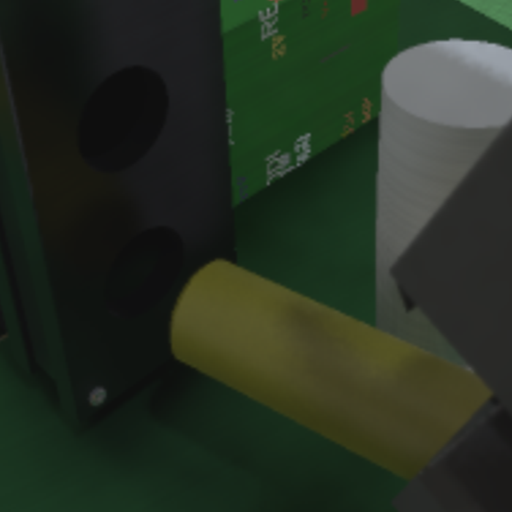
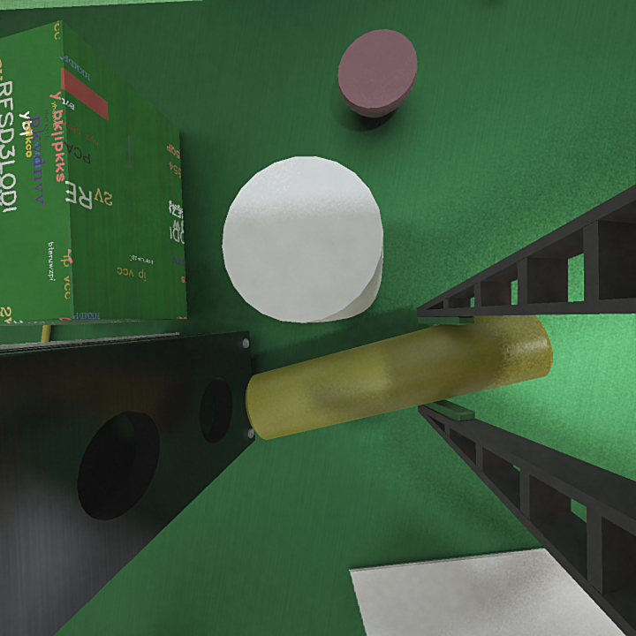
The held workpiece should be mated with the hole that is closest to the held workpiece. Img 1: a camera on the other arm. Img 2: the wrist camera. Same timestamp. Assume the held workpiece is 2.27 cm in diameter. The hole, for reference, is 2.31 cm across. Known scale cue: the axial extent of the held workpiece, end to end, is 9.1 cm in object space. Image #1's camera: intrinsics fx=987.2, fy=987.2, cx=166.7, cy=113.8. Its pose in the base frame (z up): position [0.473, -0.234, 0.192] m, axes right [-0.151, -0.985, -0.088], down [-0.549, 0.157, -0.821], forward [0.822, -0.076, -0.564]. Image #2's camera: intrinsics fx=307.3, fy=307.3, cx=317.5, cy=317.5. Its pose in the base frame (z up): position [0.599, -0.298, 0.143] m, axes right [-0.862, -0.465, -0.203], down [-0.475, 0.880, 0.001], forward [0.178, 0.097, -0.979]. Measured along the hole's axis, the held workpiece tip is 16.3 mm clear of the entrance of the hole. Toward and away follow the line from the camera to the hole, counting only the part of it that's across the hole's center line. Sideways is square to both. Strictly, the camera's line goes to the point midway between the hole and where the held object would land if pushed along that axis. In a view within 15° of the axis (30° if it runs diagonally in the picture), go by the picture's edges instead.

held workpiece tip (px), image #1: (197, 307)
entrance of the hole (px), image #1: (145, 272)
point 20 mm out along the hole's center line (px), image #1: (206, 319)
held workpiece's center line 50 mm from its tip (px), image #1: (418, 415)
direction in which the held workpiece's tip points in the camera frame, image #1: [-0.80, -0.30, 0.52]
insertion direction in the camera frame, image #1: [-0.65, -0.38, 0.66]
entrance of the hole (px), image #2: (217, 409)
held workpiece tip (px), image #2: (259, 406)
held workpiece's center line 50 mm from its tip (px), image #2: (398, 372)
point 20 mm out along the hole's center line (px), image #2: (269, 409)
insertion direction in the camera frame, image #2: [-0.98, 0.06, 0.20]
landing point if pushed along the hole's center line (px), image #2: (217, 407)
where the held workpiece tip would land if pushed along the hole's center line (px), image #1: (148, 270)

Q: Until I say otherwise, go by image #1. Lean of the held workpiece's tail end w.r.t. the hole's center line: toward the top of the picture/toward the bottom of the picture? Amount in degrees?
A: up, 10 deg

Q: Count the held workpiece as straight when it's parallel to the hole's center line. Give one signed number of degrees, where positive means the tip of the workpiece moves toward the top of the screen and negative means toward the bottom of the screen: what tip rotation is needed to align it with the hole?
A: 10

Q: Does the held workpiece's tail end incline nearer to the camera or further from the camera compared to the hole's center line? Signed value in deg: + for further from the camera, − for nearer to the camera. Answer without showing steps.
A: 7

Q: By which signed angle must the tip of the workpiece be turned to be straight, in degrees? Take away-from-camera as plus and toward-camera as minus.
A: +7°

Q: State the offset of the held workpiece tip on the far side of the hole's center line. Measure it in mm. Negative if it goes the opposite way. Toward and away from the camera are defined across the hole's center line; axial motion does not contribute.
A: 0
